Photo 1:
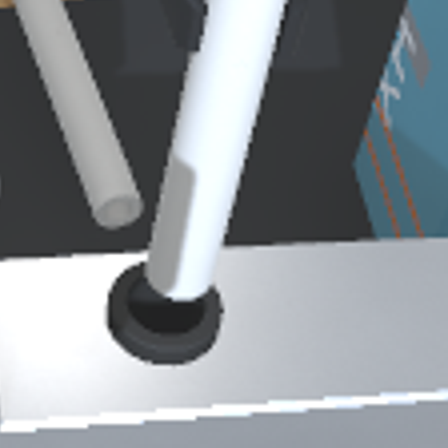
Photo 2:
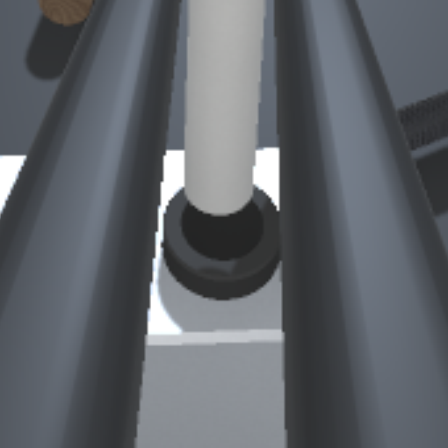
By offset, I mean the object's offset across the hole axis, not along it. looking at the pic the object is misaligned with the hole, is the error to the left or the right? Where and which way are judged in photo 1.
to the right
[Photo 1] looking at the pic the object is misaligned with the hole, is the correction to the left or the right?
to the left
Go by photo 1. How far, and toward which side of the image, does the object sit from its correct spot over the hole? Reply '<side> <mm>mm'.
right 0.8mm
